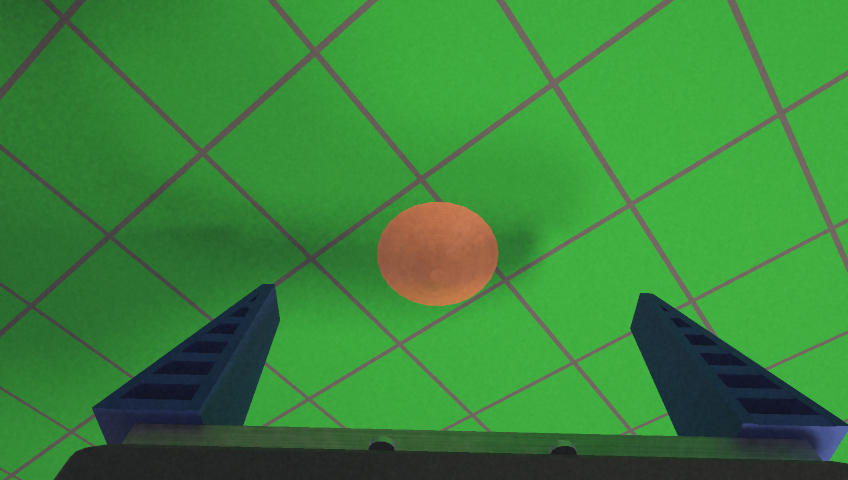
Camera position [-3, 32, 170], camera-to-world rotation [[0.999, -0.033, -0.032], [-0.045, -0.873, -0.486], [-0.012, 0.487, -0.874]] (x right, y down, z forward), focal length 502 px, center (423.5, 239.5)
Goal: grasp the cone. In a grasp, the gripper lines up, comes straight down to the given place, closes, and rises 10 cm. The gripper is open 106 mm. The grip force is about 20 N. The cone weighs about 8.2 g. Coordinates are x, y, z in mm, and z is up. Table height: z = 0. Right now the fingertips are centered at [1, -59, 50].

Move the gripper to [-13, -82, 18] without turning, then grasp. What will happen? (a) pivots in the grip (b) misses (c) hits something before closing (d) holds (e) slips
b
